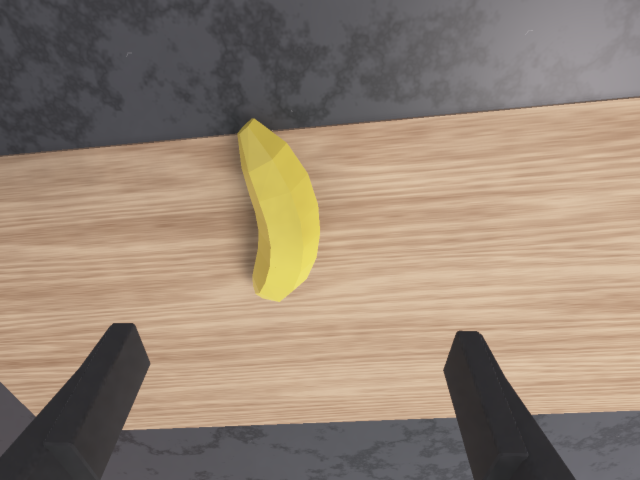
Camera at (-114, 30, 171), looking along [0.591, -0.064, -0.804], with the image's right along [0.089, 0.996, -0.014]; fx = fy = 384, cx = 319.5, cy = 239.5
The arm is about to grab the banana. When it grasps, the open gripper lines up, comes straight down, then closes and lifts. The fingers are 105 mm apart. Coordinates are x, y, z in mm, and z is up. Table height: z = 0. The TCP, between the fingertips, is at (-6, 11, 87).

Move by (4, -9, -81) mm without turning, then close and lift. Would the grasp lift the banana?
Yes.

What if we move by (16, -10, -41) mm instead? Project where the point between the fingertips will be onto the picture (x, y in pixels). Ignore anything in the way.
(283, 297)

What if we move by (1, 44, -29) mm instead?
(411, 284)

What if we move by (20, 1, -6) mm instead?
(306, 366)

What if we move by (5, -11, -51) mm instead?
(280, 264)
